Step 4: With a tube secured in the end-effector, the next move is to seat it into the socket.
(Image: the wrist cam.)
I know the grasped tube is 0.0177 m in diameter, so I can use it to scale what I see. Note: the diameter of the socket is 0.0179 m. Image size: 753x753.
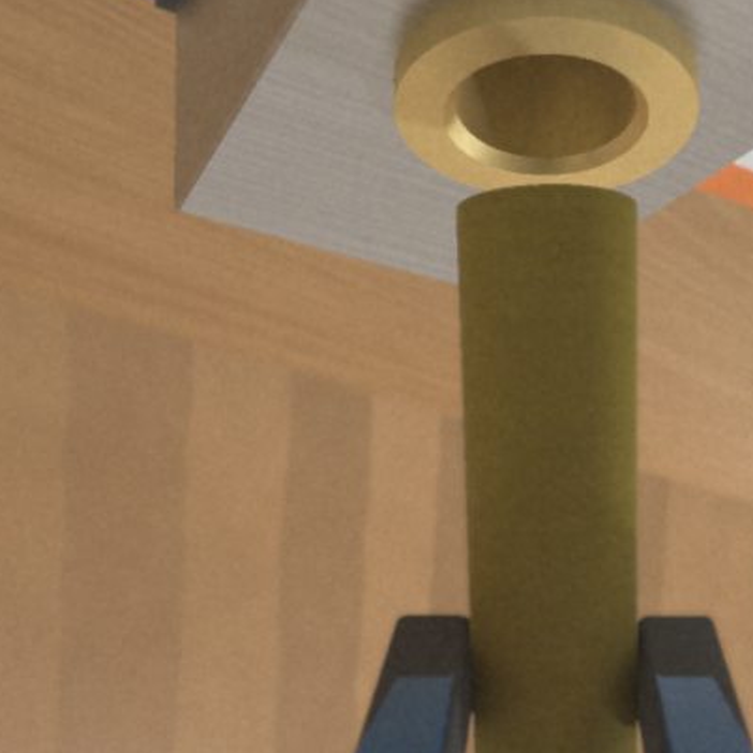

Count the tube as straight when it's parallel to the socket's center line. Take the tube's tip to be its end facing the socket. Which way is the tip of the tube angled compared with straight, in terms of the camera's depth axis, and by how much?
Toward the camera, 13°

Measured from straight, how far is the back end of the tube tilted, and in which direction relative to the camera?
13°, away from the camera

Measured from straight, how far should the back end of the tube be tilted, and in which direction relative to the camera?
13°, toward the camera

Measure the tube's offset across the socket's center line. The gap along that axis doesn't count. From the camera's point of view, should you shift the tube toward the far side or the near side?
The far side

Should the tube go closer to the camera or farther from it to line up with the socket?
Farther
